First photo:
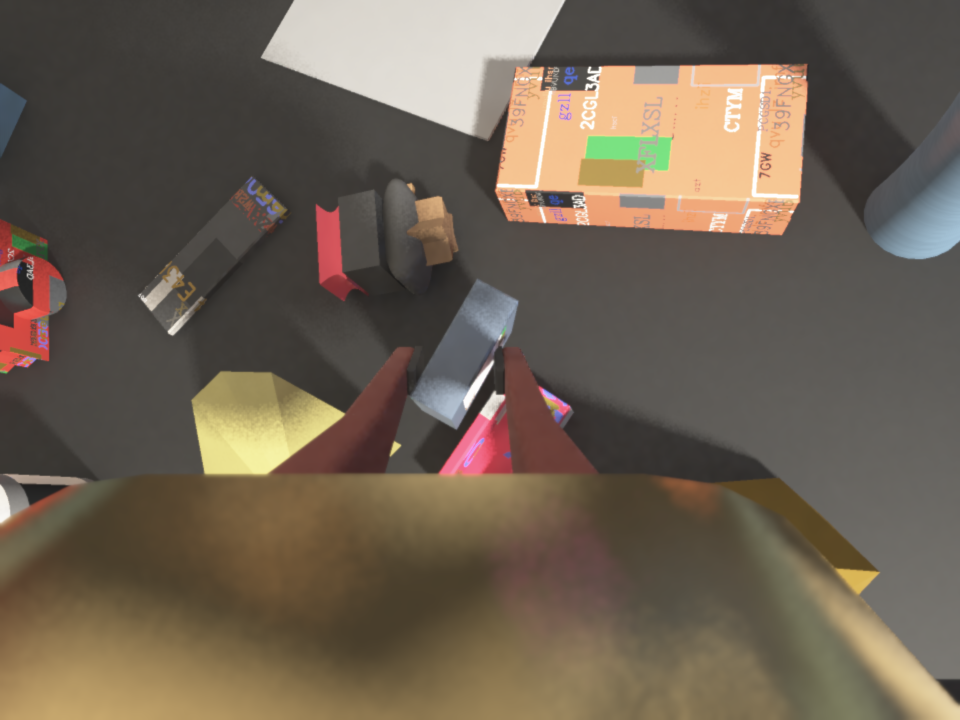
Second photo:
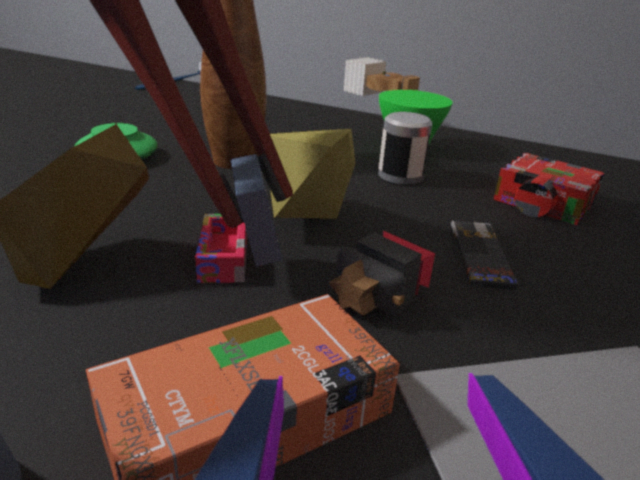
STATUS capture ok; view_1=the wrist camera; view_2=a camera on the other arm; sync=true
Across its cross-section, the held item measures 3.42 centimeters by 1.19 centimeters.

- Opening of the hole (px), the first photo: (497, 447)
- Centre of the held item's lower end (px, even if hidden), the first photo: (467, 370)
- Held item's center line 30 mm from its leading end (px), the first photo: (465, 352)
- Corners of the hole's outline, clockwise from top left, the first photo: (513, 384), (550, 409), (482, 512), (445, 484)
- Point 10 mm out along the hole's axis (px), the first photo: (490, 444)
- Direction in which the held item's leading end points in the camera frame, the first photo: [0.00, 0.17, 0.99]
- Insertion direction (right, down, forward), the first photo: [0.23, 0.21, 0.95]
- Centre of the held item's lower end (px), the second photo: (265, 242)
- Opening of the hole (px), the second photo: (223, 233)
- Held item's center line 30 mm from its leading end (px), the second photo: (250, 187)
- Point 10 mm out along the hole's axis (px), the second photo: (222, 215)
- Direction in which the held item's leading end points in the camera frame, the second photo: [0.15, 0.81, 0.57]
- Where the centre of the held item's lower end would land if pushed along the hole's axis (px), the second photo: (265, 247)
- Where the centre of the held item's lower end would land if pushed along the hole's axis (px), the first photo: (469, 372)

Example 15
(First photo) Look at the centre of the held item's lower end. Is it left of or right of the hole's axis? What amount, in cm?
Left, 0.88 cm

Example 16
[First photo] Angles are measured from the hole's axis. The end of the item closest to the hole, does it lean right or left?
It leans left.

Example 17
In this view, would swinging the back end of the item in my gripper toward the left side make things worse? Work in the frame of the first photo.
No

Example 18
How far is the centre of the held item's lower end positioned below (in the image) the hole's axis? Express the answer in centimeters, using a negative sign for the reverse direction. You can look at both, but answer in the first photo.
-2.32

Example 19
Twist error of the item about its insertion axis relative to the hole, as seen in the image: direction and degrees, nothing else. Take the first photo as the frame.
counterclockwise 6°

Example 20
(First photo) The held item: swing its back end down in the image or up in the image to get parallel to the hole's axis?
Up

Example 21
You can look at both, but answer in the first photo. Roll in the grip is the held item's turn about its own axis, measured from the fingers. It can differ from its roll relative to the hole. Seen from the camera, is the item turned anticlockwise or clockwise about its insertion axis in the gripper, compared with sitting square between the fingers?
Clockwise

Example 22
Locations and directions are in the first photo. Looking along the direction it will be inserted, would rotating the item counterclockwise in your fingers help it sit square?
Yes

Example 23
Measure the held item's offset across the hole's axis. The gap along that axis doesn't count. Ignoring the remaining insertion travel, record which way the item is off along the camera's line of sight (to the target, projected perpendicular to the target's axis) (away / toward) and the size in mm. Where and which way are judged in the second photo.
Toward, 14.6 mm

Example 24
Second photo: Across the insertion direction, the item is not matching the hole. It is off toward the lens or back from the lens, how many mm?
Toward the lens, 14.6 mm.
